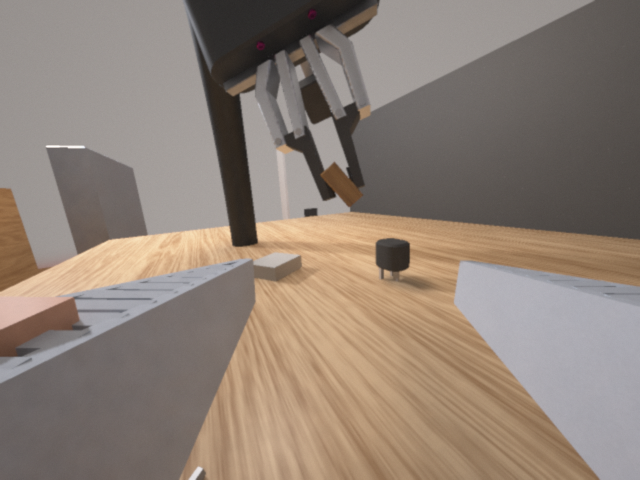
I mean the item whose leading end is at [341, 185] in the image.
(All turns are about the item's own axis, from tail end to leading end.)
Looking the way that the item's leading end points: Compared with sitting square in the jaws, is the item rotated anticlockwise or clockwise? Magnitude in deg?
21.3° clockwise
